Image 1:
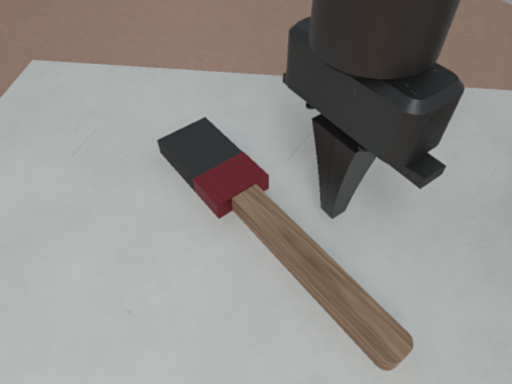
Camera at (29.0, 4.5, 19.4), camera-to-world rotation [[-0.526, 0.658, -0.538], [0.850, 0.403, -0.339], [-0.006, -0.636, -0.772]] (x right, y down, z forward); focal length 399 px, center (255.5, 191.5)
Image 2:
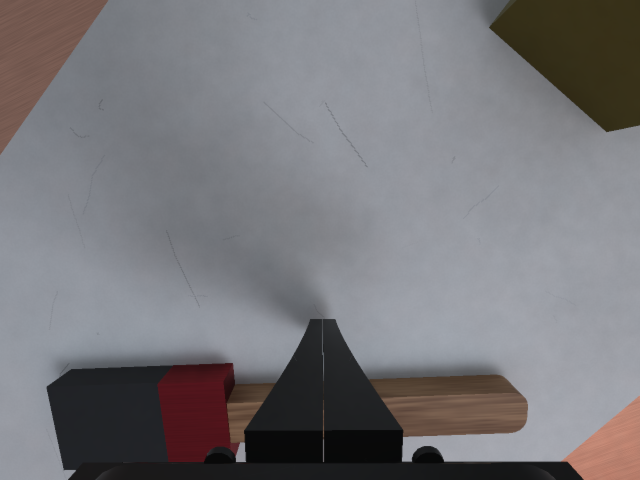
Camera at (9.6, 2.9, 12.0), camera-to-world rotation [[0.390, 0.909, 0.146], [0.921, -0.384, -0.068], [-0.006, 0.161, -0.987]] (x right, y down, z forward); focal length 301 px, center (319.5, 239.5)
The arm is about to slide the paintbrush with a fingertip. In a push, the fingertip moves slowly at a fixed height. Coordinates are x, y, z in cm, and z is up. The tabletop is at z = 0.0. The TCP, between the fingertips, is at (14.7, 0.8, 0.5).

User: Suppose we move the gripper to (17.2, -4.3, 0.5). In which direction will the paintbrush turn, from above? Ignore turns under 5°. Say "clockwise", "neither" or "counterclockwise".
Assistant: neither
